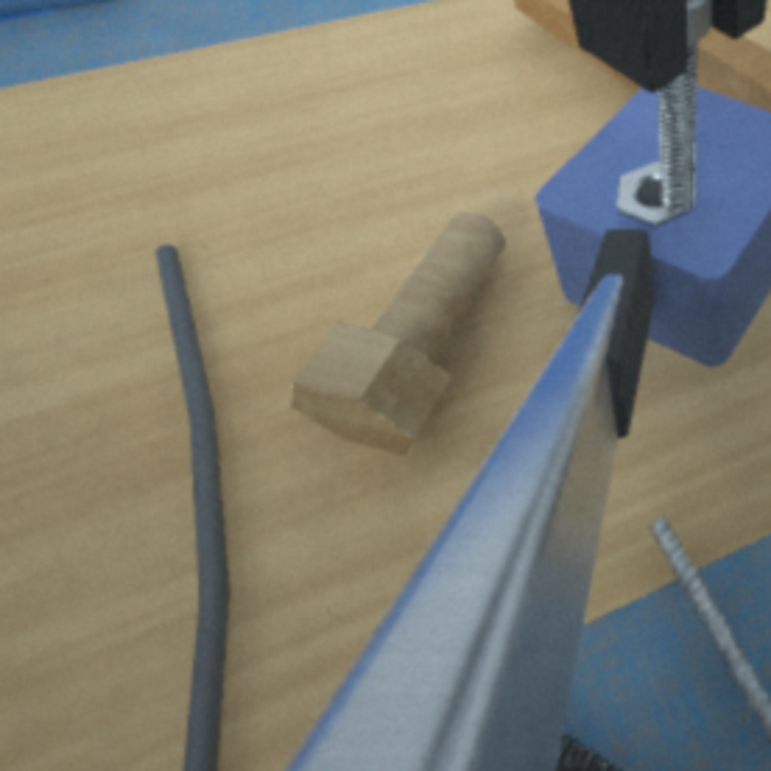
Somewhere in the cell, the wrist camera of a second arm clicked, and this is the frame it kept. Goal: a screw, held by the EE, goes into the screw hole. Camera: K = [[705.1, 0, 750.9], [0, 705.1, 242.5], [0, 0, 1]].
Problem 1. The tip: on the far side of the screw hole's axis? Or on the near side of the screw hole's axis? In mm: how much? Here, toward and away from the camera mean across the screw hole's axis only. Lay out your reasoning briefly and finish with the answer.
Tip at (678, 201), screw hole at (655, 190)
Gap along the axis ≈ 0.3 mm
Pushed straight in, it lands at (678, 202)
Its miss has a component of 13.8 px to the near side
Scale that way ≈ 3.05 px/mm
Offset = 13.8 / 3.05 = 4.5 mm
Answer: 4.5 mm to the near side

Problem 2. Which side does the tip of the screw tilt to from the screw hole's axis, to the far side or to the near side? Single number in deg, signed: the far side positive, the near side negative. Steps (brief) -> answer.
If it were straight, the screw would be seen about 44° from end-on
It's seen about 42° from end-on
Its tail end leans 44 - 42 = 2° to the near side, so its tip points to the far side
Answer: 2

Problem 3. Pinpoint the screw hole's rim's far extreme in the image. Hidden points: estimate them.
(654, 176)

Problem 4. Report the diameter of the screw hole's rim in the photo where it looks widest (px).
41

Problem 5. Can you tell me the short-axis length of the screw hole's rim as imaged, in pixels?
29

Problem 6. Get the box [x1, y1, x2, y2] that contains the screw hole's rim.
[635, 176, 676, 205]

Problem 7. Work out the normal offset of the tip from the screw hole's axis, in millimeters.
6.8
